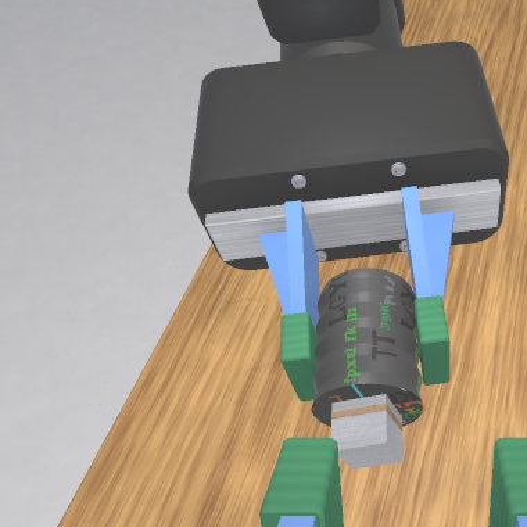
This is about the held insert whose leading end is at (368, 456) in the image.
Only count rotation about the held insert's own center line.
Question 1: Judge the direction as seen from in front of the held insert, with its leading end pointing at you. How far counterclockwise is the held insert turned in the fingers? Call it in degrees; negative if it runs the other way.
13
